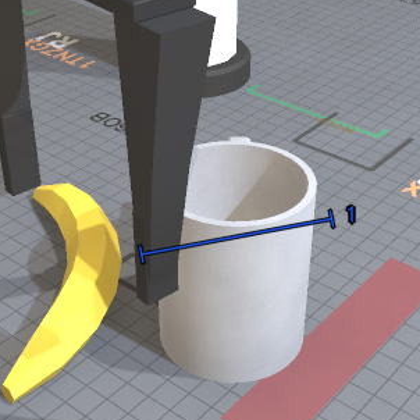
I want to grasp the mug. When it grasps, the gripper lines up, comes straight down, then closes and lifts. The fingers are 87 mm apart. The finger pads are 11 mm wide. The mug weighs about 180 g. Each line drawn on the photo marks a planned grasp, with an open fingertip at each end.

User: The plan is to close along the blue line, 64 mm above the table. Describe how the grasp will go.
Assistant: It's held firmly, and lifts cleanly.
